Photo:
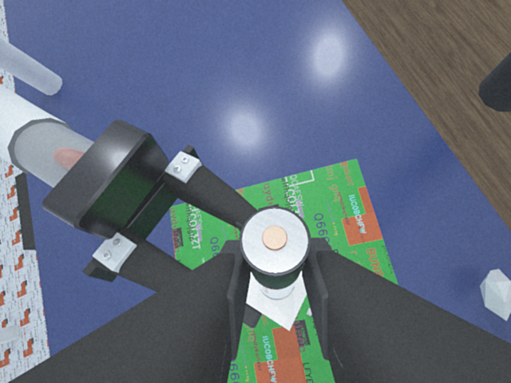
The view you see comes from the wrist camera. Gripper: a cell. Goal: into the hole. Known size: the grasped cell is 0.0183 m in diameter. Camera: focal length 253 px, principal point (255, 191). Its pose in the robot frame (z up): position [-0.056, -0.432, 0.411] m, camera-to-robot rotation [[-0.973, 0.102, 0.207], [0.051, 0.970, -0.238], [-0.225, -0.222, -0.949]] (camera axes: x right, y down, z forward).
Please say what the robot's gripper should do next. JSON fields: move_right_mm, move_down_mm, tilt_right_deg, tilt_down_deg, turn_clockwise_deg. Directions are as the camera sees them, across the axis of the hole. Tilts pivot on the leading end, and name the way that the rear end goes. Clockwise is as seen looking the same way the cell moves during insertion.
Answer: {"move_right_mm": 0.2, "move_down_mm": -0.2, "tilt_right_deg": 0, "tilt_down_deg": 0, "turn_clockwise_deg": 0}
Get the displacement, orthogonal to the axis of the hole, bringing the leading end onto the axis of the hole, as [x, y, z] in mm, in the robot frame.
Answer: [-0.2, -0.2, -0.1]
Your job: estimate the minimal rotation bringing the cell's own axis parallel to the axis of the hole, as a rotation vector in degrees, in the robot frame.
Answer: [0, 0, 0]
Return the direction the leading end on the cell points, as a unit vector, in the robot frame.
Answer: [0.15, 0.24, -0.96]
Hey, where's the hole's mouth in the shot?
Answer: (276, 280)
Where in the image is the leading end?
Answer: (276, 278)
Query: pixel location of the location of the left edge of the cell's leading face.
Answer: (257, 278)
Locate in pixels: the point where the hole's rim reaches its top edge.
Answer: (275, 261)
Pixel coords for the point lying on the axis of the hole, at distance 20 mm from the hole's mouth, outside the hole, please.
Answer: (276, 273)
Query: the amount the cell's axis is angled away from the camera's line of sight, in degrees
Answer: 8°
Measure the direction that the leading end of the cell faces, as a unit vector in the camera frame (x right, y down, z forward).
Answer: [0.08, 0.46, 0.89]
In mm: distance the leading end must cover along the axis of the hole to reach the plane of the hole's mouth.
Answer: Unclear when looking along the axis: about 5 to 19 mm. A side view would help.
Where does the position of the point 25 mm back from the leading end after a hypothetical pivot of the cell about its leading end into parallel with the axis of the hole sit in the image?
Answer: (275, 268)
